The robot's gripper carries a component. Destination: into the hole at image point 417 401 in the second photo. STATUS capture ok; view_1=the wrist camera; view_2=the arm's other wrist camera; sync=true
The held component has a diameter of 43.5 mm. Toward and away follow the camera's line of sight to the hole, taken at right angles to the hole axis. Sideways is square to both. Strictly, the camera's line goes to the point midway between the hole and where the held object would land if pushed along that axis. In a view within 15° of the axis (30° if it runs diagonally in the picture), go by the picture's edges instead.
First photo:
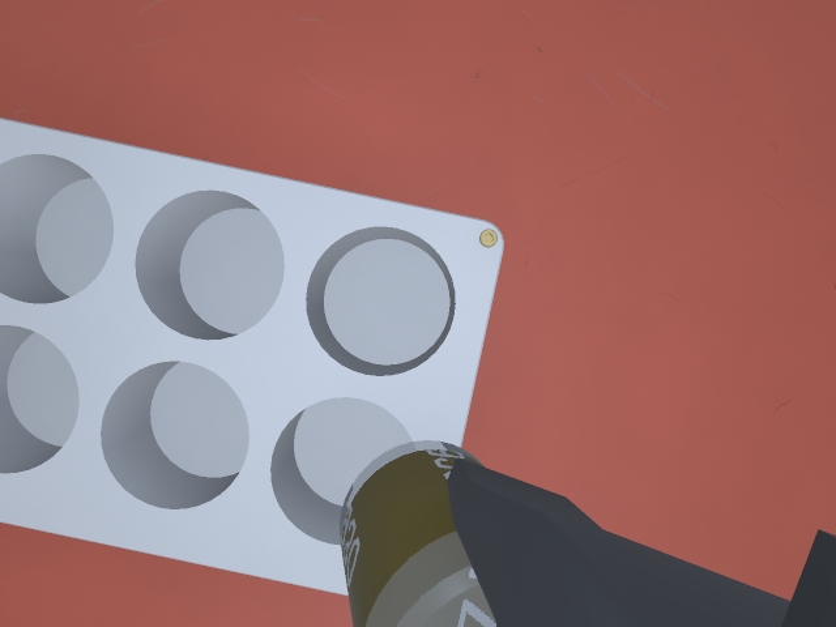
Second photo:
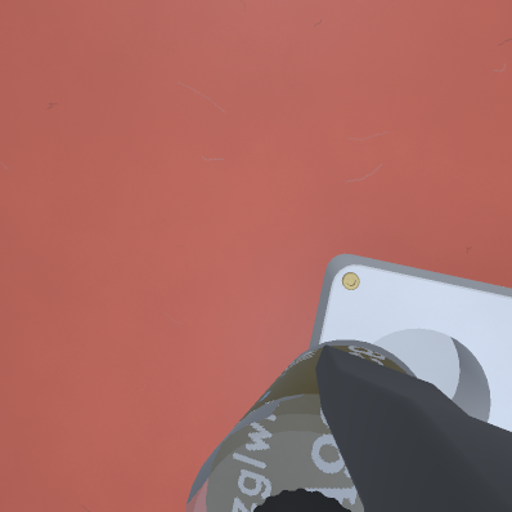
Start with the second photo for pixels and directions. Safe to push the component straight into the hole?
No. Tilt the component's back end 10° right and 8° away from the camera, pivoting on its leading end. Shift the component 19.8 mm right and 13.9 mm away from the camera. Then guide it straight in.
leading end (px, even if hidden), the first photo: [420, 517]
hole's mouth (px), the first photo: [344, 471]
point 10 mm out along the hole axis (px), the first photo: [340, 482]
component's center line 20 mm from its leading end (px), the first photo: [439, 556]
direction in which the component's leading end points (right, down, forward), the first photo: [-0.21, -0.07, 0.97]
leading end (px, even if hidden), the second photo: [350, 419]
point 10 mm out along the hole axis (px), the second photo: [424, 414]
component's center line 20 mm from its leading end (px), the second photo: [341, 449]
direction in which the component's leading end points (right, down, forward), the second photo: [0.23, 0.05, 0.97]
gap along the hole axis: 24.5 mm
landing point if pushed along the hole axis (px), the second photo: [342, 386]
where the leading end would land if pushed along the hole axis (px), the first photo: [420, 486]
